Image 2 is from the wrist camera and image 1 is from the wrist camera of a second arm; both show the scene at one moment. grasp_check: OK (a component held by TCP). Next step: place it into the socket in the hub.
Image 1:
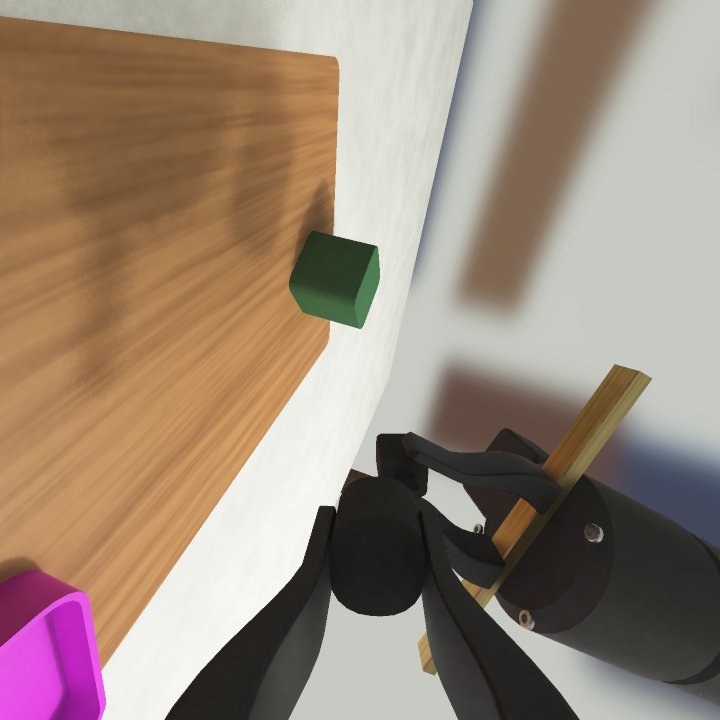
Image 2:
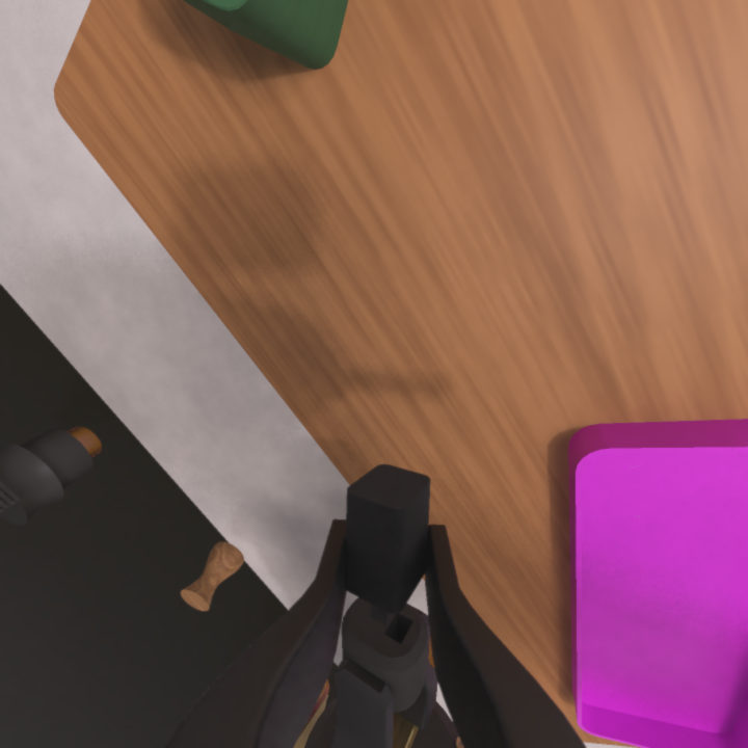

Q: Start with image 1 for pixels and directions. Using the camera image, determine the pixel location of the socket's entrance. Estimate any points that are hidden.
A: (373,529)
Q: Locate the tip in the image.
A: (409,496)
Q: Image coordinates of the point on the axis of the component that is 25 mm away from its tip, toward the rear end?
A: (396,454)
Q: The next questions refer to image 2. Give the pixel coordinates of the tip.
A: (385,612)
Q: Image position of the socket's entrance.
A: (398,627)
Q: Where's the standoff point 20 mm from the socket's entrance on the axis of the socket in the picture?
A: (400,565)
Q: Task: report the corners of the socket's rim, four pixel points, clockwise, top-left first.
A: (396,611), (413,621), (401,644), (383,633)
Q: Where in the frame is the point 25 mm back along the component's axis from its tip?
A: (389,506)
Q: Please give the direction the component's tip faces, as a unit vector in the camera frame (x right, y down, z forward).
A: [-0.03, 0.98, 0.21]
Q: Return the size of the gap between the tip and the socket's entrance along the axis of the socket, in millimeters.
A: 17.3 mm
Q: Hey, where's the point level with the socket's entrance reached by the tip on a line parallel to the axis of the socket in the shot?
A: (385,668)
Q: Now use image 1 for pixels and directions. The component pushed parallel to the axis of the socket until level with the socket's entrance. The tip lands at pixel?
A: (415,537)
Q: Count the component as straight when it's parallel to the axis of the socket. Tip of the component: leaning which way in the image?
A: Right
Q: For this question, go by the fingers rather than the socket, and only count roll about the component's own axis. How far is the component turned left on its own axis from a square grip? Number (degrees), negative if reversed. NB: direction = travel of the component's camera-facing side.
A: 28
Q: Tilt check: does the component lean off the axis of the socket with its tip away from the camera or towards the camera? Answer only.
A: away
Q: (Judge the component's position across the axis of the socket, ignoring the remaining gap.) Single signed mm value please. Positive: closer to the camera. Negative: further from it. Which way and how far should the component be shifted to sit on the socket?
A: 2.6
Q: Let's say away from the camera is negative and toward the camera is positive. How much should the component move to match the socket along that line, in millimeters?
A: +2.6 mm
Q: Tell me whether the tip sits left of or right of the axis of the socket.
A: right
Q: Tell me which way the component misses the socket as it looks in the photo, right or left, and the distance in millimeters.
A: Right, 10.0 millimeters
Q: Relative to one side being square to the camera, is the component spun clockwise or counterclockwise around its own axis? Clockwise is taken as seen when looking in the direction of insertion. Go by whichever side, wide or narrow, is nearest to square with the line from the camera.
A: counterclockwise
